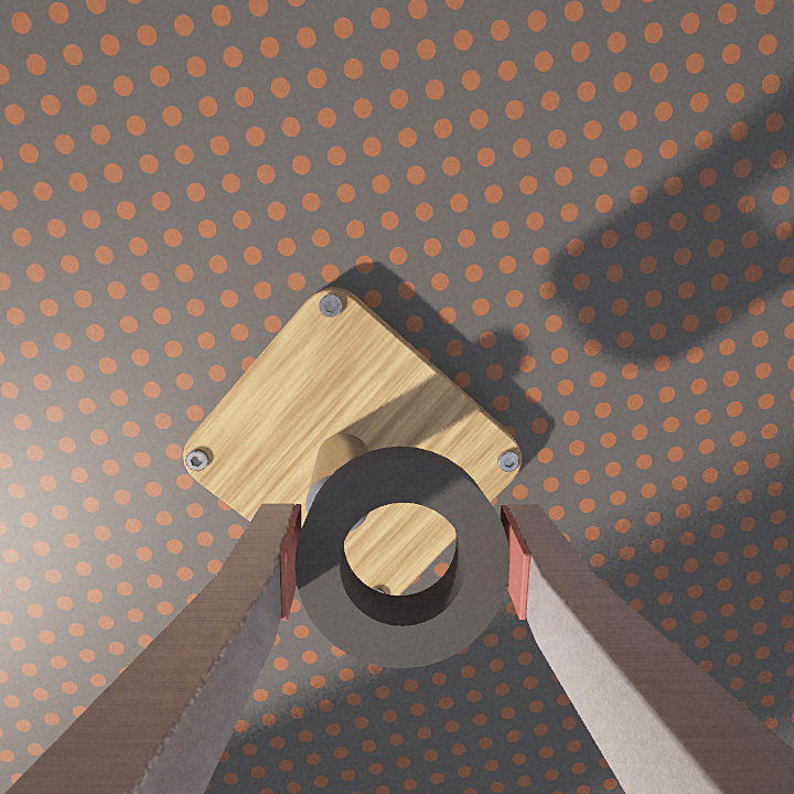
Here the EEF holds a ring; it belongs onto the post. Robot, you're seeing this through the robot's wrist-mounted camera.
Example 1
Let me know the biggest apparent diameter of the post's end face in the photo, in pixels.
64 px
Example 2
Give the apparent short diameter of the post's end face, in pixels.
59 px
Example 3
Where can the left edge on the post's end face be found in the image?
(305, 504)
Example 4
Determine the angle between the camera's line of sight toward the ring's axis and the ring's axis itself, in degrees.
17.5 degrees
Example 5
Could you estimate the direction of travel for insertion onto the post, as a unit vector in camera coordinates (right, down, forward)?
[-0.04, -0.25, 0.97]
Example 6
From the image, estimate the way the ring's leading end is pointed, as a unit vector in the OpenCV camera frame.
[-0.03, -0.08, 1.00]
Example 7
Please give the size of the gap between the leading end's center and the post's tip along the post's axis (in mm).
19.5 mm
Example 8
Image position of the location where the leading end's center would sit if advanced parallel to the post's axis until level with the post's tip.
(396, 501)
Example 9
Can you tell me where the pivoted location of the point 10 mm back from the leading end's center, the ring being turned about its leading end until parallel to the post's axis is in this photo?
(402, 566)
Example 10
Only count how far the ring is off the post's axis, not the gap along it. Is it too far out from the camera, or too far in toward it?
Too far in toward the camera, 1.0 mm.
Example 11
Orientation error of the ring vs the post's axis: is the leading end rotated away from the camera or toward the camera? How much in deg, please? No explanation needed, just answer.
Away, 9.6 degrees
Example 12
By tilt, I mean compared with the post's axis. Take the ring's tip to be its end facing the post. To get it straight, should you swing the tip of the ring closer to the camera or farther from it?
closer
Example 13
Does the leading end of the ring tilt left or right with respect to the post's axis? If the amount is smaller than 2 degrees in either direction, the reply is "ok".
ok
